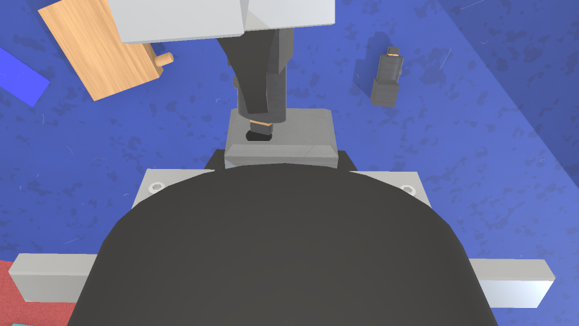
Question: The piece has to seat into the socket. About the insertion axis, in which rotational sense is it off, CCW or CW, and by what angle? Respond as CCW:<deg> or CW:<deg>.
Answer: CW:20

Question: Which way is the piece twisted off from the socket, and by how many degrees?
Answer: Clockwise, 20°

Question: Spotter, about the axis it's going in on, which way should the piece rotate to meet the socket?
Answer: Counterclockwise

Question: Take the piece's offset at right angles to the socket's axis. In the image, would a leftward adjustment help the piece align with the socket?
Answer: Yes

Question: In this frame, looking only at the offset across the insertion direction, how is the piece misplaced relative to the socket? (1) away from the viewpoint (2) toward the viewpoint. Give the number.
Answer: 2

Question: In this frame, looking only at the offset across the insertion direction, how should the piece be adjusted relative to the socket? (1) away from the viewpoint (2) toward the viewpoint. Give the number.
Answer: 1
